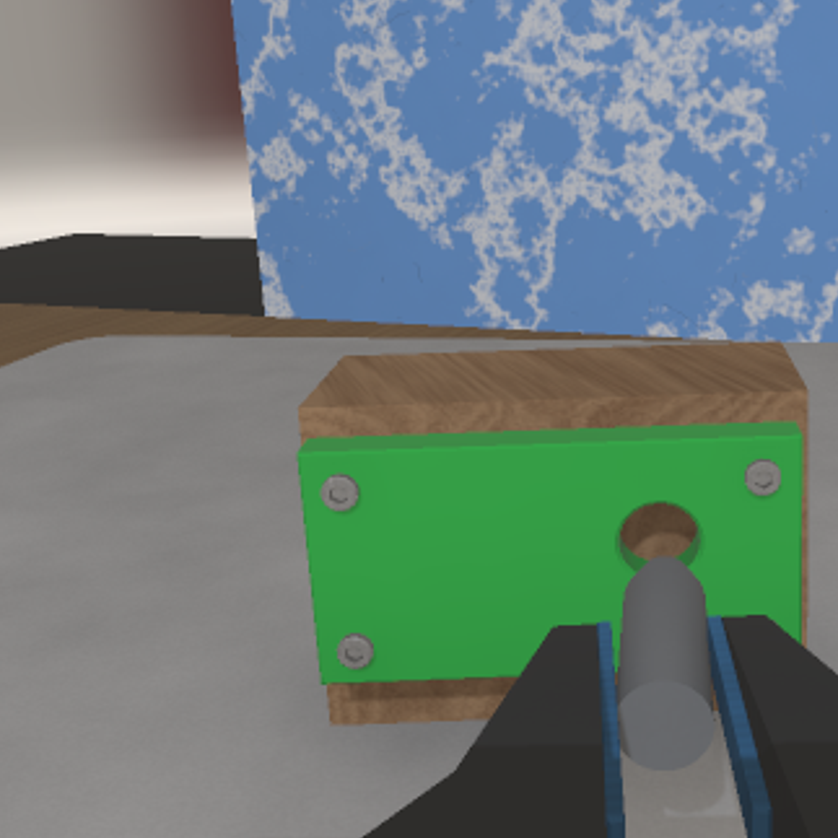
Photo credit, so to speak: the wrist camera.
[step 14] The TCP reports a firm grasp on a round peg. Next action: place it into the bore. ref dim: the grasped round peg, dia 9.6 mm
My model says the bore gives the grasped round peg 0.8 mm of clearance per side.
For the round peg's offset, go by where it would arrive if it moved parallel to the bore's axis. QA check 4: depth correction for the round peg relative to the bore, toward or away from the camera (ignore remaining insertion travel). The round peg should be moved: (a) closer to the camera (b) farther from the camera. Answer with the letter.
b

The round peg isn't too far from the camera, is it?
No, it isn't.

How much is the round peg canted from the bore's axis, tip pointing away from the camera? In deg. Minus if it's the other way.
0.2

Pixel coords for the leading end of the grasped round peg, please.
(664, 580)

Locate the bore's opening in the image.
(659, 543)

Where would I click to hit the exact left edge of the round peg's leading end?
(638, 582)

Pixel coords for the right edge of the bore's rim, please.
(700, 539)

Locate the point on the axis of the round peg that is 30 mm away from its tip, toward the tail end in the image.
(664, 713)

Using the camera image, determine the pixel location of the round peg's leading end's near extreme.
(662, 556)

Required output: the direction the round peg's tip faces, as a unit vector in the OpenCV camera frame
[0.01, -0.24, 0.97]

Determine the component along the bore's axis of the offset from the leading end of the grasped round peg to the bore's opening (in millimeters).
19.1 mm

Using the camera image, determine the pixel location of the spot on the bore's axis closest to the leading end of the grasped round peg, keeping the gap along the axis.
(665, 605)

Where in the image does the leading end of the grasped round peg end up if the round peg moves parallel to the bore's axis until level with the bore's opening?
(659, 520)
